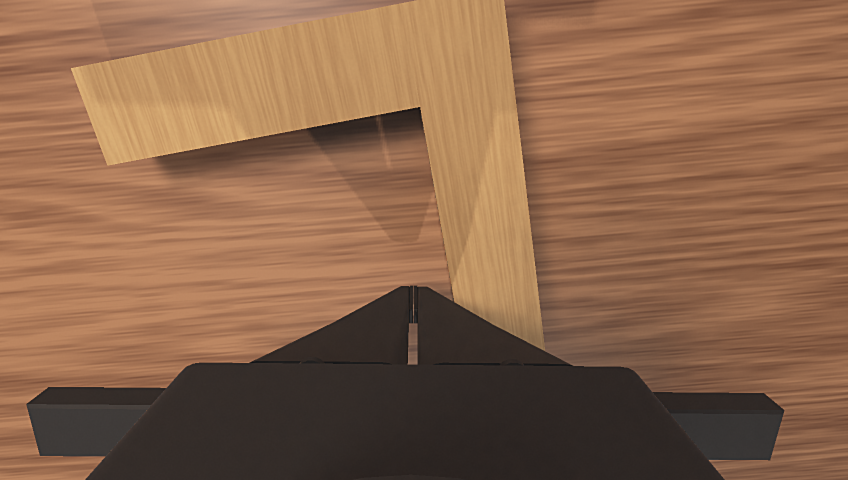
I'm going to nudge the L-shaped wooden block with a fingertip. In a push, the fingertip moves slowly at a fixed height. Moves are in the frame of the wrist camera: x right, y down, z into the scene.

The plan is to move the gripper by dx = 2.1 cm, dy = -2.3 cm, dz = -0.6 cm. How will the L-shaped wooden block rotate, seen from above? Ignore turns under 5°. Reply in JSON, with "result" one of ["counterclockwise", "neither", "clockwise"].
{"result": "counterclockwise"}

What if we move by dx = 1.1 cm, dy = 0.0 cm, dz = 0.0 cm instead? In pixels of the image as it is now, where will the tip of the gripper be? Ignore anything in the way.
[449, 291]

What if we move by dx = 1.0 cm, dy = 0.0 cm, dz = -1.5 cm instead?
[446, 297]

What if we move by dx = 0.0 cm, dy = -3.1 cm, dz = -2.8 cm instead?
[411, 180]
